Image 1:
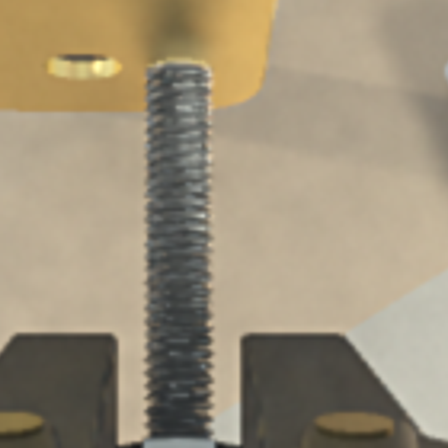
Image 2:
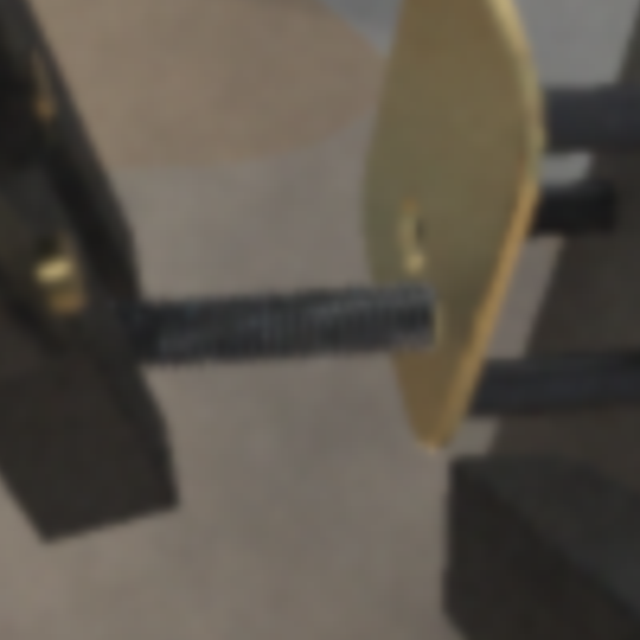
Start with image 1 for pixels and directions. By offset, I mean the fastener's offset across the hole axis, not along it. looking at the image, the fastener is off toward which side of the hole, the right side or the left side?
the right side
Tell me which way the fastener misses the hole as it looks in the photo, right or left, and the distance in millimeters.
Right, 8.3 millimeters
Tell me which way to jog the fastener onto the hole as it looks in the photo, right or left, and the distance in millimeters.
Left, 8.3 millimeters
